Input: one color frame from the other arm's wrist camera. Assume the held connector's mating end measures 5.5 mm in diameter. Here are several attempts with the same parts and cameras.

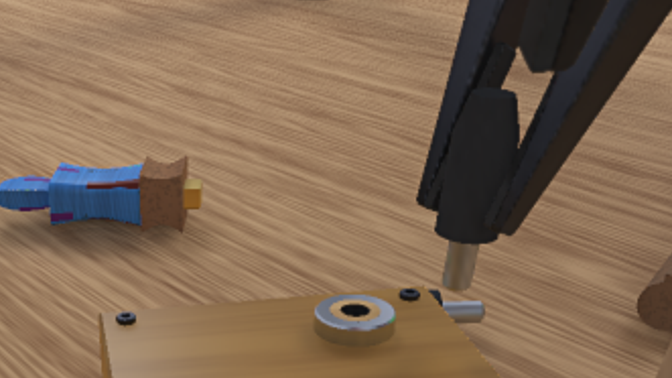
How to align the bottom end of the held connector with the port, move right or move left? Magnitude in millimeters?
Left, 18.1 mm
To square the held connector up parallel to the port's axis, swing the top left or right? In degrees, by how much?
Left, 3 deg
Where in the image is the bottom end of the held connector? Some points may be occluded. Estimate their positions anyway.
[455, 287]
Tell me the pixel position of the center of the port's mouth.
[355, 310]
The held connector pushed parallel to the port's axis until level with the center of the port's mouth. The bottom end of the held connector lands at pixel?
[451, 312]

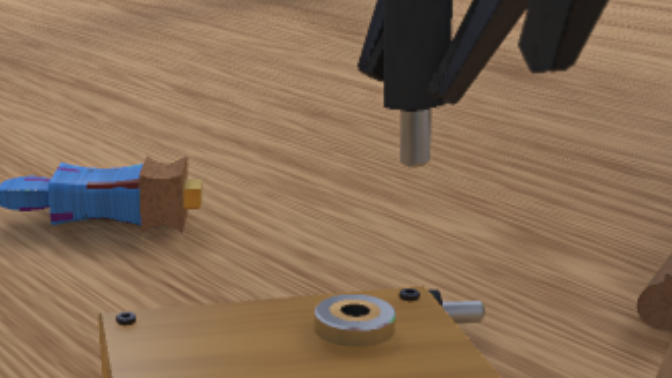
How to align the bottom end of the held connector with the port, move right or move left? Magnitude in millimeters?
Left, 8.3 mm
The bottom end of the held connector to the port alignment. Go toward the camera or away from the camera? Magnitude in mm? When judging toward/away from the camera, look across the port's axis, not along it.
Toward, 6.3 mm
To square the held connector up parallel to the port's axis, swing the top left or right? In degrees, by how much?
Right, 5 deg
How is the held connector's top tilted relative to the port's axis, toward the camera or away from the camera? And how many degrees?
Away, 4 deg
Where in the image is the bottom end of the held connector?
[414, 164]
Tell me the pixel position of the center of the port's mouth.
[355, 310]
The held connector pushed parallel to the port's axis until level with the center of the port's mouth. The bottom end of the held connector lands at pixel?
[399, 299]

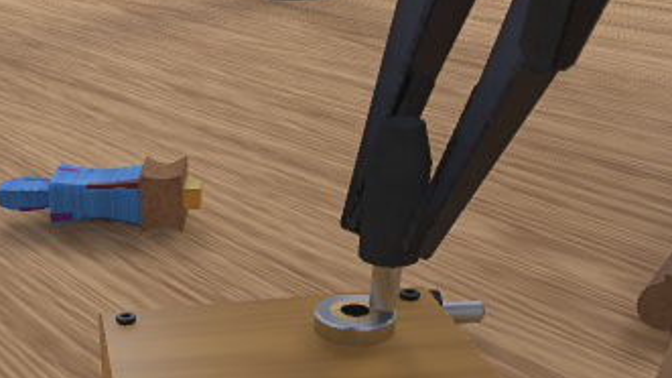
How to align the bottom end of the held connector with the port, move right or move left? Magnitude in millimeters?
Left, 5.2 mm
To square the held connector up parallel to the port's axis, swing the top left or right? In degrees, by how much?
Left, 1 deg
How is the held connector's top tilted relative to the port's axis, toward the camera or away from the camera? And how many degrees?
0 deg
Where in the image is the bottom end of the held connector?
[382, 308]
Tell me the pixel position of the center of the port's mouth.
[355, 310]
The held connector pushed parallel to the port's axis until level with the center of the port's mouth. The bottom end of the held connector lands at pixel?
[382, 310]

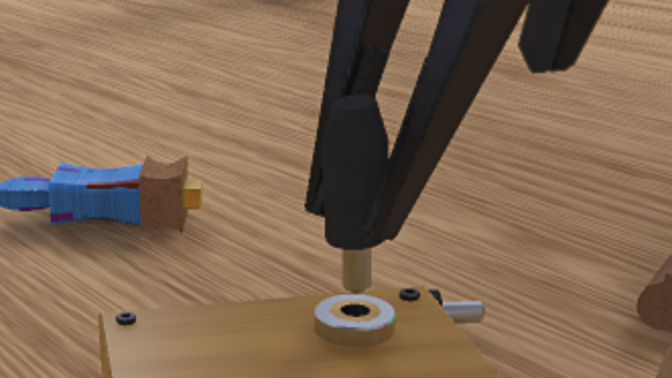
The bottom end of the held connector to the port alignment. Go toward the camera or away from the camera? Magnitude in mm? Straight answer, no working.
Away, 1.2 mm
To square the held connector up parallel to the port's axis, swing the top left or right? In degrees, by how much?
Right, 5 deg
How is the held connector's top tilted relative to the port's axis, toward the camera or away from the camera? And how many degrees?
Toward, 4 deg
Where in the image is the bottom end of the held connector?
[357, 288]
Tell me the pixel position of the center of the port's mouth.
[355, 310]
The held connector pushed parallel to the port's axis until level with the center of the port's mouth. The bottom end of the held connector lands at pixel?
[355, 313]

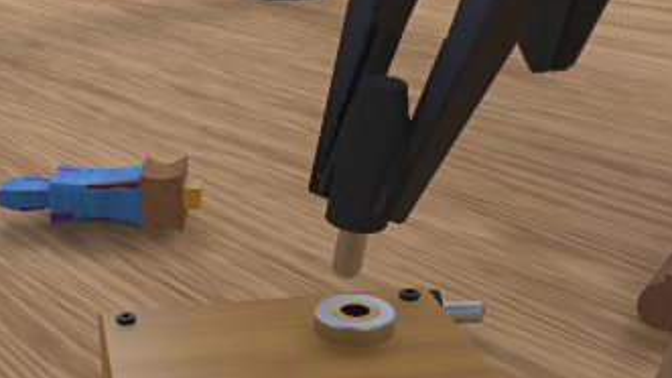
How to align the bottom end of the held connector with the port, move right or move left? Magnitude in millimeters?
Right, 2.5 mm
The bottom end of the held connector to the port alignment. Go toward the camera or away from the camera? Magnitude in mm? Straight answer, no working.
Away, 2.5 mm
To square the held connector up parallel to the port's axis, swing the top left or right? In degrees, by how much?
Left, 7 deg
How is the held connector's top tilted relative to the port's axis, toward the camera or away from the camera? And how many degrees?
Toward, 3 deg
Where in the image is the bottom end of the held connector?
[344, 273]
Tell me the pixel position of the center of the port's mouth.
[355, 310]
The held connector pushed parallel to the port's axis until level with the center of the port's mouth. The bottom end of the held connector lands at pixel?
[341, 315]

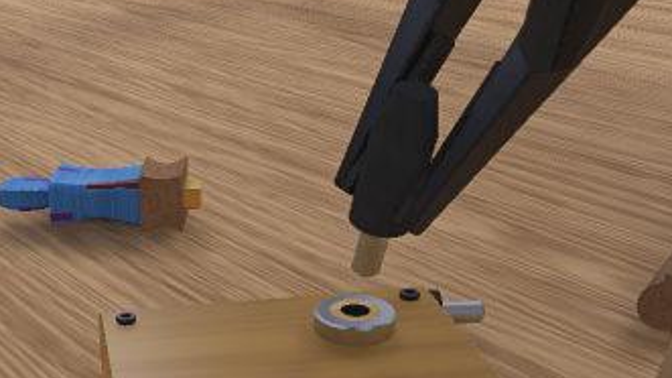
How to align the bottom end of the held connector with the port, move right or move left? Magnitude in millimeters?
Left, 1.1 mm
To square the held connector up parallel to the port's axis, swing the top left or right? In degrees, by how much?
Left, 9 deg
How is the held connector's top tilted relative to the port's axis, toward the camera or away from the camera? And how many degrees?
Toward, 8 deg
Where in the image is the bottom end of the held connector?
[364, 272]
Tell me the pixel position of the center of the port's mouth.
[355, 310]
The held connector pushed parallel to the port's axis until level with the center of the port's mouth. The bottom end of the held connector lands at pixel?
[361, 310]

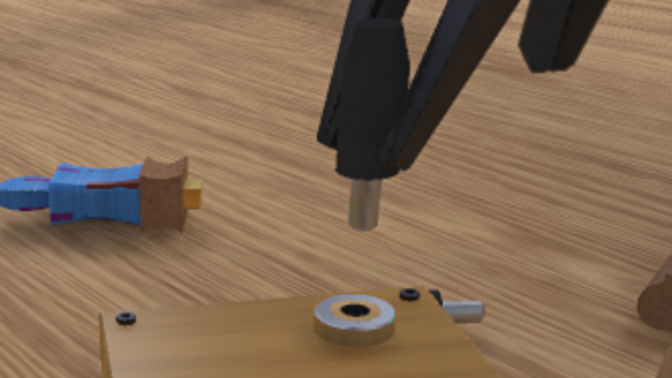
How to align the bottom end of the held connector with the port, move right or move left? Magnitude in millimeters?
0.0 mm
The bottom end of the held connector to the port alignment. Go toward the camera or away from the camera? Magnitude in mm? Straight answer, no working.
0.0 mm
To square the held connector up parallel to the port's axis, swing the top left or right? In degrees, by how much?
0 deg
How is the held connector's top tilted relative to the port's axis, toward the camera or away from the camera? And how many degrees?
0 deg
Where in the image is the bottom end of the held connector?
[362, 227]
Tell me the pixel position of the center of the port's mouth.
[355, 310]
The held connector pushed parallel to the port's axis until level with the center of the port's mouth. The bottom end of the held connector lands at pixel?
[355, 310]

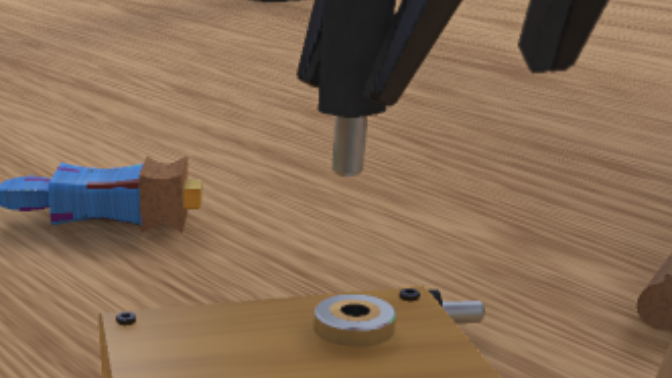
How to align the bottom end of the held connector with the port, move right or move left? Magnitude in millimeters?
Right, 3.4 mm
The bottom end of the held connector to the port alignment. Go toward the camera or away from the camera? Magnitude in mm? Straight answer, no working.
Away, 7.6 mm
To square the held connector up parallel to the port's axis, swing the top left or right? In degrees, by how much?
0 deg
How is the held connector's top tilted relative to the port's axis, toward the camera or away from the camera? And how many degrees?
Away, 3 deg
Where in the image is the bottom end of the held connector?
[347, 173]
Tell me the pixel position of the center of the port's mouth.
[355, 310]
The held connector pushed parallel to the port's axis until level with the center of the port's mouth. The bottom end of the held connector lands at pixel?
[335, 326]
